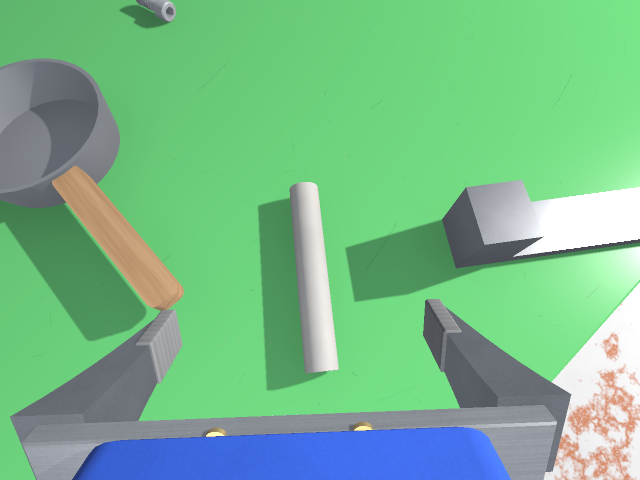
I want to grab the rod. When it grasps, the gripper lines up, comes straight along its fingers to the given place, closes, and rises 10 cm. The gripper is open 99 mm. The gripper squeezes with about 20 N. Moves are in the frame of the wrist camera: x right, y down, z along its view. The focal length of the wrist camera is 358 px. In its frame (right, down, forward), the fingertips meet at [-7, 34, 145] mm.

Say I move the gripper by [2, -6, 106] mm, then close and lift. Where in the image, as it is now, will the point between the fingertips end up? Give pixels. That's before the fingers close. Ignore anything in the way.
[312, 279]

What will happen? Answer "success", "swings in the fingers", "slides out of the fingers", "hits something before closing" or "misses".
success

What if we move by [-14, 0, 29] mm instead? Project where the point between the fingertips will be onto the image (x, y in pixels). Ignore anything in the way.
[275, 308]

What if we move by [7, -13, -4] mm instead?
[319, 292]
